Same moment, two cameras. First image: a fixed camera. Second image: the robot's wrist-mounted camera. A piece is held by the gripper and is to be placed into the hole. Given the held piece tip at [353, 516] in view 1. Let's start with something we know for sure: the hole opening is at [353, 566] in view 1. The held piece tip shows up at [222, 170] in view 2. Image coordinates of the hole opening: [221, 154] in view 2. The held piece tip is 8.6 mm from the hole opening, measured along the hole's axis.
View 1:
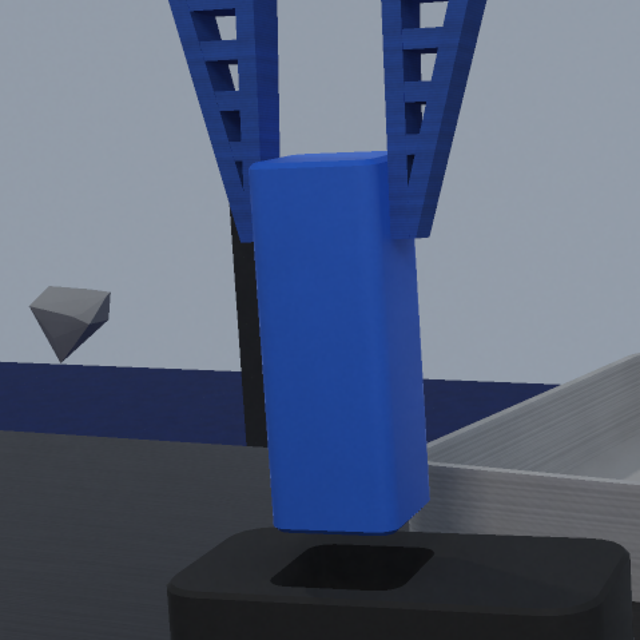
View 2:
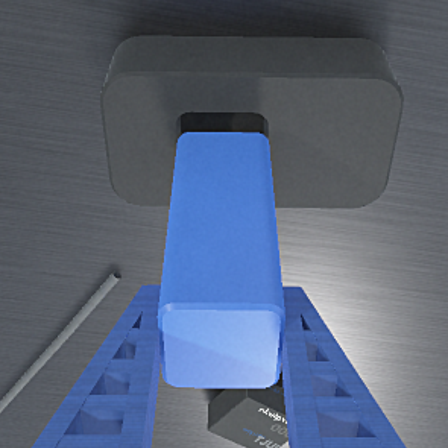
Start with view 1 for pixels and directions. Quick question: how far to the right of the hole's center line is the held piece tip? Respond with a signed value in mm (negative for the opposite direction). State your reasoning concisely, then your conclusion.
Tip at [353, 516], hole at [353, 566]
Gap along the axis ≈ 8.6 mm
Pushed straight in, it lands at [356, 565]
Its miss has a component of 2.6 px to the right
Scale that way ≈ 5.86 px/mm
Offset = 2.6 / 5.86 = 0.4 mm
=> 0.4
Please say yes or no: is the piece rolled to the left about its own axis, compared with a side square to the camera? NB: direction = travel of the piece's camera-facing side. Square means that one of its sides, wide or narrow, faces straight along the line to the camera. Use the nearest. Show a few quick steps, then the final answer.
Across its tip, its midline runs from [297, 514] to [410, 518]
Square to the camera, that would run from [293, 521] to [413, 512]
So it's rolled about 21° to the left
=> yes
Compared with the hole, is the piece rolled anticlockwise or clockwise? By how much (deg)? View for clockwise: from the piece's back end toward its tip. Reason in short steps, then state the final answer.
Across its tip, its midline runs from [297, 514] to [410, 518]
Matched to the hole, that would run from [297, 514] to [410, 518]
So it's rolled about 0°
=> 0°
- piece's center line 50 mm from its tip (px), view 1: [334, 225]
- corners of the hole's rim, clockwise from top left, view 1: [262, 585], [314, 543], [440, 548], [397, 592]
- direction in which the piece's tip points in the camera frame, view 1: [0.06, 0.99, 0.12]
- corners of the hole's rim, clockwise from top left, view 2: [174, 111], [269, 112], [264, 193], [177, 192]
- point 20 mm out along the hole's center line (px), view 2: [221, 197]
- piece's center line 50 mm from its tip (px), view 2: [221, 308]
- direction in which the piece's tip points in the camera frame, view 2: [0.00, -0.67, 0.74]
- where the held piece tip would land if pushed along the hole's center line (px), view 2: [223, 153]
